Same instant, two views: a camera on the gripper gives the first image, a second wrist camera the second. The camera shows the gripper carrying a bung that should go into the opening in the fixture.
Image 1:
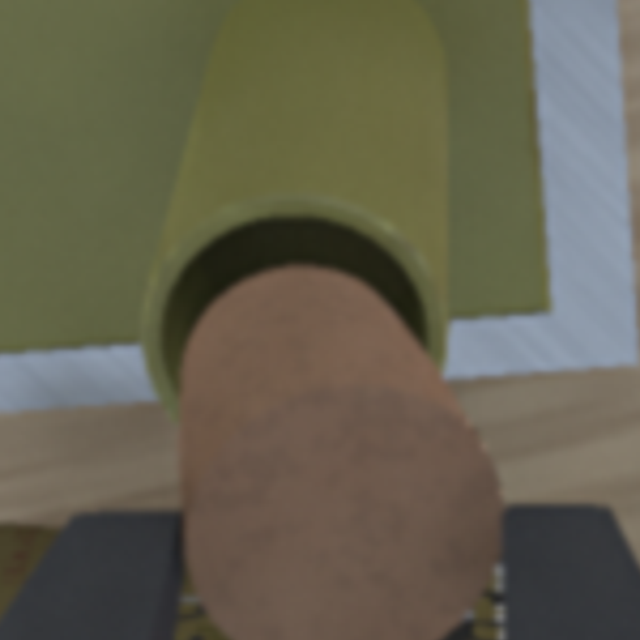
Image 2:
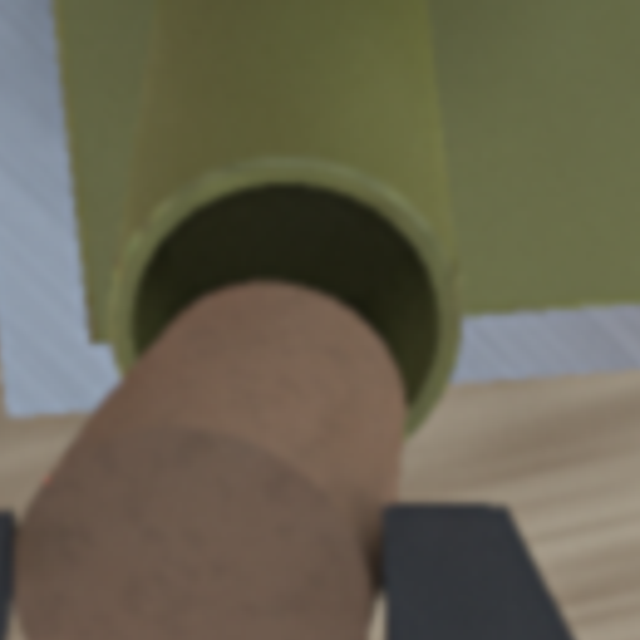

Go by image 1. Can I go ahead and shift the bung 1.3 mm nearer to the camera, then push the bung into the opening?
Not yet. That move goes the wrong way. Tilt the bung's back end 10.3° to the left, pivoting on its leading end. Shift the bung 1.3 mm further from the camera. Then slide it straight in.
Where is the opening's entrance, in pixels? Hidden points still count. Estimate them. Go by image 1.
[294, 340]
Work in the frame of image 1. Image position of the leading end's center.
[296, 373]
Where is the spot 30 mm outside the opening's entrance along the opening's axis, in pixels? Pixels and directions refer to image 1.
[269, 536]
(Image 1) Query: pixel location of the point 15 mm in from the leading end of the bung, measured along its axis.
[327, 469]
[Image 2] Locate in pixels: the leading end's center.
[275, 404]
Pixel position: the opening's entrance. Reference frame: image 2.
[285, 326]
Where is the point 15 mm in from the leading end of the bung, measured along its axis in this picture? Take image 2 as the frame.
[223, 519]
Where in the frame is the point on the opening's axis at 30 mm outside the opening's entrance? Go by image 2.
[281, 554]
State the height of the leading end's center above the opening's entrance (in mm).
8.7
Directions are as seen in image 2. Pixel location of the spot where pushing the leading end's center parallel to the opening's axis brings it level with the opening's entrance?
[277, 345]
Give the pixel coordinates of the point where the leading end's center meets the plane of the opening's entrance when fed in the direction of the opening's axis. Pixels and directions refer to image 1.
[302, 323]
